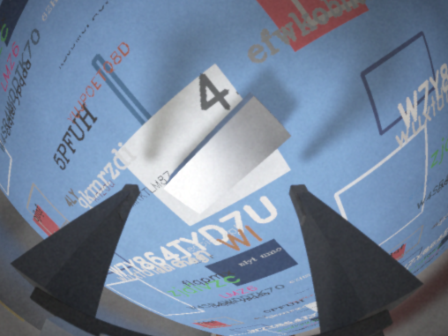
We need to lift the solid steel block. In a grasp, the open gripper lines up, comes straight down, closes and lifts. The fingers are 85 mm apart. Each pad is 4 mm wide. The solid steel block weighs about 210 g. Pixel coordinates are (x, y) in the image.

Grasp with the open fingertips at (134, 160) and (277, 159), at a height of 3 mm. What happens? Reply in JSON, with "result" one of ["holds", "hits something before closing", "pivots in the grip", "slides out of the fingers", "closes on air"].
{"result": "holds"}
